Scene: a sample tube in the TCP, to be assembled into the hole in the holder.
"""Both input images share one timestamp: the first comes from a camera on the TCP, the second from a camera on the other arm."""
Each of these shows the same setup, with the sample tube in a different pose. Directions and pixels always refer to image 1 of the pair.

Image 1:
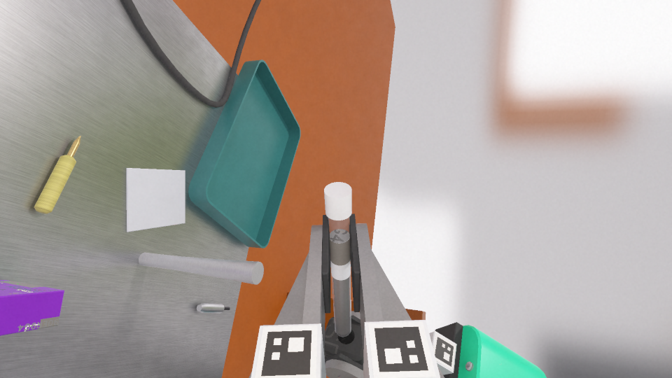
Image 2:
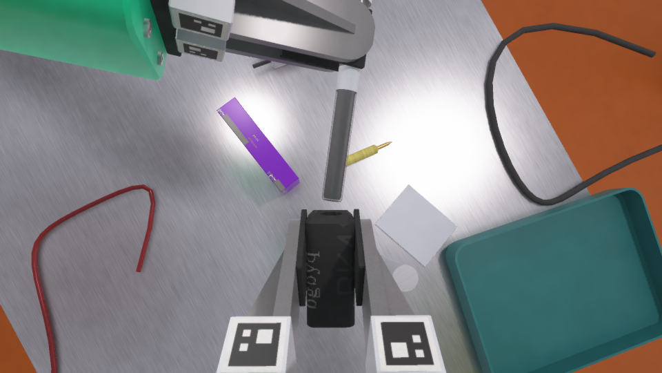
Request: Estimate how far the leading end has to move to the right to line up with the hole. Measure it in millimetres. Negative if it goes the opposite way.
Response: 1.4
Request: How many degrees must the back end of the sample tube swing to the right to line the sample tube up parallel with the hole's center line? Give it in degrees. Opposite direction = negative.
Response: -1
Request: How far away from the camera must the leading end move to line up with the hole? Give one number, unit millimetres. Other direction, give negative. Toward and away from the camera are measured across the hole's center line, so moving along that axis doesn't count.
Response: -0.7

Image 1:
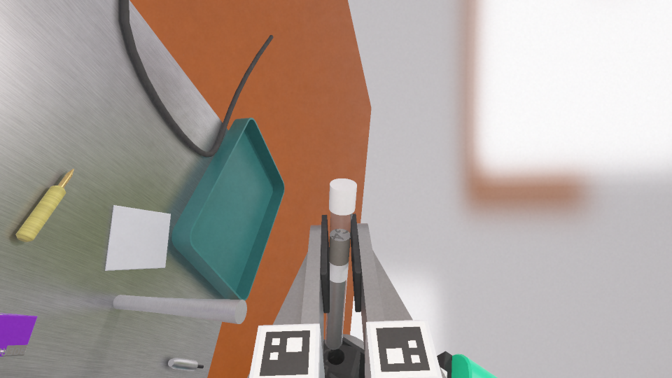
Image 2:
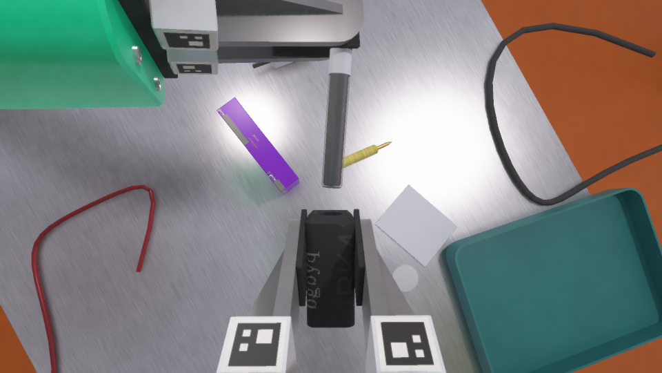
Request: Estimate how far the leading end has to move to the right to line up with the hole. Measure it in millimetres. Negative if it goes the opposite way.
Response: 1.3
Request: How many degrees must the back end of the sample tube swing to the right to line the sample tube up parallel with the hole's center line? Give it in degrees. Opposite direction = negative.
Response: -2
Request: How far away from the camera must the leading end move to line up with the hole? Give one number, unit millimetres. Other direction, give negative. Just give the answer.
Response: -0.6

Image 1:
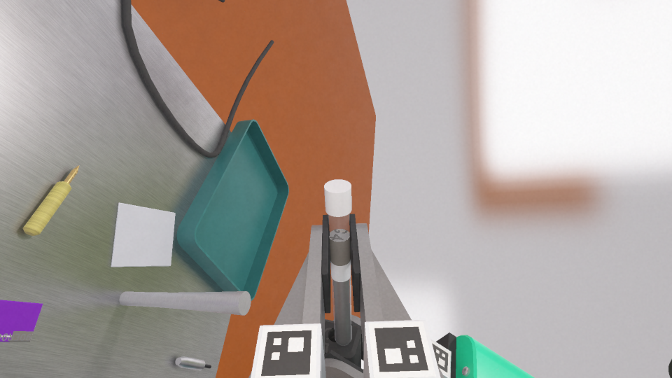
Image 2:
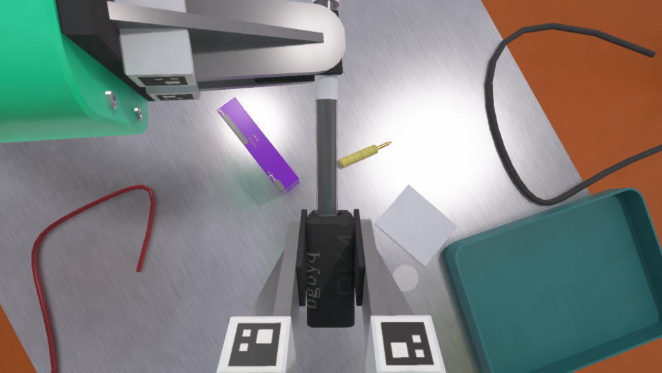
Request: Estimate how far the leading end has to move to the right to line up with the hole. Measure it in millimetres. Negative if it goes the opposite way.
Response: -3.3
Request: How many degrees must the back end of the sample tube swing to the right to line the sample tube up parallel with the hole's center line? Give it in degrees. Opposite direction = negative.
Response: 0
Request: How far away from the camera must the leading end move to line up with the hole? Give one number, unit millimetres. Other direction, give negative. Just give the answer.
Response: 2.9

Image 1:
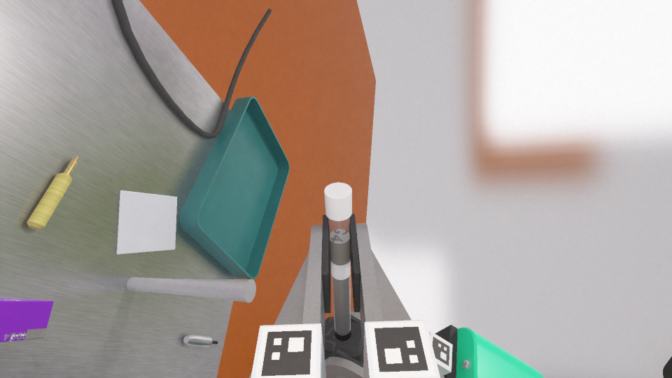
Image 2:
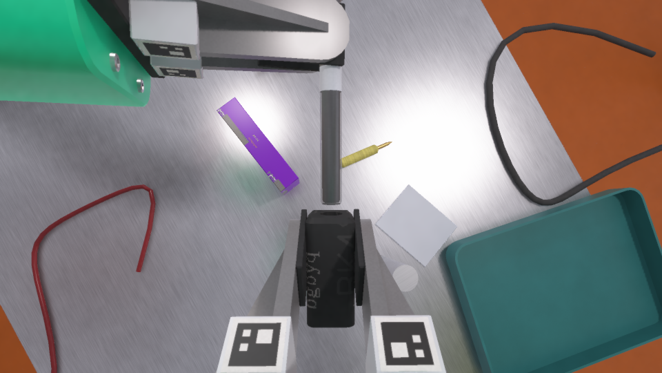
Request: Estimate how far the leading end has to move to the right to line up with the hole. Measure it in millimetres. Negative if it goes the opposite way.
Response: 0.0
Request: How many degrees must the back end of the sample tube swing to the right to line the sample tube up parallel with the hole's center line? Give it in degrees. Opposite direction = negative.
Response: 0
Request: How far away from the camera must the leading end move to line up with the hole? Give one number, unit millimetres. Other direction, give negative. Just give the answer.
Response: 0.0
